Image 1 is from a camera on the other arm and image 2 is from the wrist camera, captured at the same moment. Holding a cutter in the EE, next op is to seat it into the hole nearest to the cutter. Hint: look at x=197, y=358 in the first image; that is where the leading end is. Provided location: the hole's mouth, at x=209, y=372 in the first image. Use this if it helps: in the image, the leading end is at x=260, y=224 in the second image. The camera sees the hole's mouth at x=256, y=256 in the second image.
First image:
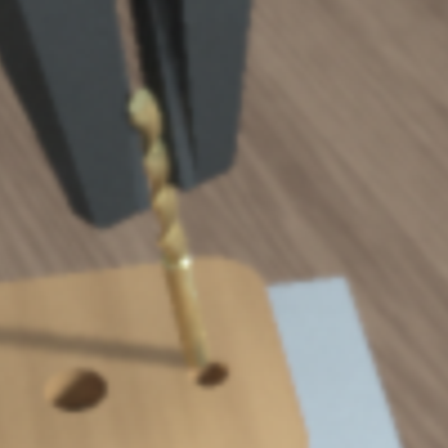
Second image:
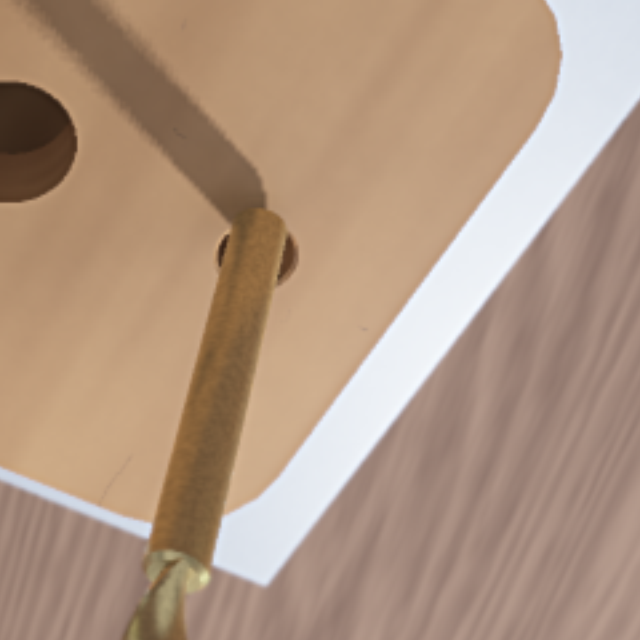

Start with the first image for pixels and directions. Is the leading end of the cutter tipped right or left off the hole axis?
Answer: right
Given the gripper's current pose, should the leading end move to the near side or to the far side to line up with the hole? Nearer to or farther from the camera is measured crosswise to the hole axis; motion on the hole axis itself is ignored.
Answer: near side
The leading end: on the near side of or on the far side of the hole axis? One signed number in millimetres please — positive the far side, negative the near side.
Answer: 2.5
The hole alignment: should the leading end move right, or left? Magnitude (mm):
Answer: 1.7 mm right
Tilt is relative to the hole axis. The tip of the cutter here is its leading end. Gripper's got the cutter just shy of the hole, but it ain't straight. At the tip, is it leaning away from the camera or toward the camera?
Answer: Away
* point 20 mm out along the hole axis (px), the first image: x=205, y=267
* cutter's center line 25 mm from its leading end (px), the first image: x=177, y=272
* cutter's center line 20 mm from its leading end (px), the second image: x=206, y=446
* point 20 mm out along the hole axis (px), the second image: x=295, y=432
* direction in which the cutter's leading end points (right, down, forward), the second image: [0.25, -0.64, 0.73]
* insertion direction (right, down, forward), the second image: [-0.01, -0.47, 0.88]
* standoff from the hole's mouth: 0.7 mm
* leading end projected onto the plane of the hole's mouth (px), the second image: x=259, y=219
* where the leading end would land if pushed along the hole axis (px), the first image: x=197, y=361
